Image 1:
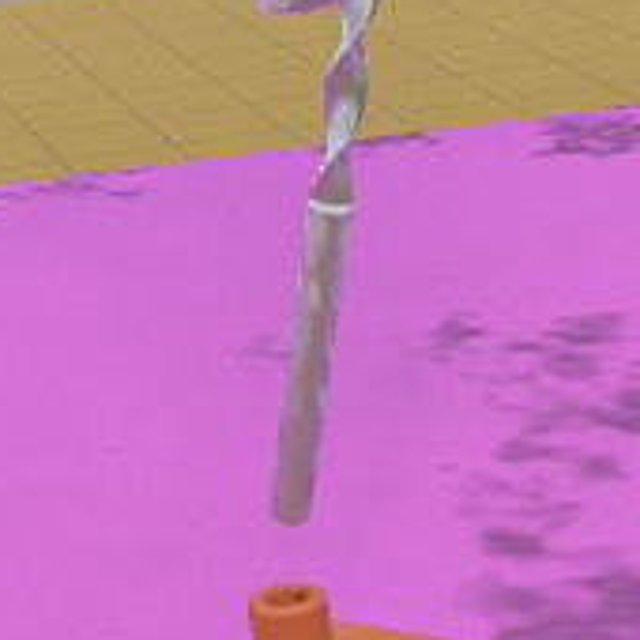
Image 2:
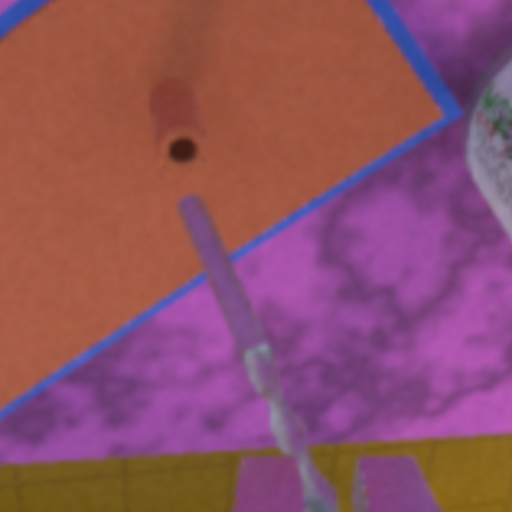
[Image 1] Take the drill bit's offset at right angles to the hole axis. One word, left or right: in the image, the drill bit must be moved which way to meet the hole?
left
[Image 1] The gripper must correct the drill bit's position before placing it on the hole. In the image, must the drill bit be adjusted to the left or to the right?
To the left
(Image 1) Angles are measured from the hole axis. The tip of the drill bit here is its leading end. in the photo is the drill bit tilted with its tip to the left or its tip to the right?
left
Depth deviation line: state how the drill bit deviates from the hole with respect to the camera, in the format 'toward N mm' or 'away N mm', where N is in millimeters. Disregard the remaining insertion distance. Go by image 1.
toward 3.4 mm
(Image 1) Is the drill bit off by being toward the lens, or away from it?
Toward the lens, 3.4 mm.
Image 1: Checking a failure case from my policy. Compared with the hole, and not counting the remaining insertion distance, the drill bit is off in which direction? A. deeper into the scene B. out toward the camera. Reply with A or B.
B
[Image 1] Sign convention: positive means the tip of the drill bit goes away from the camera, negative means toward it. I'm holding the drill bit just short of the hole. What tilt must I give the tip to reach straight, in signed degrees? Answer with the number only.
-7.9
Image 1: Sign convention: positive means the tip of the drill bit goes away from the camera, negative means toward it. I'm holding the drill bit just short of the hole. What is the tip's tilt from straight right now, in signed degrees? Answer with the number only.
7.9
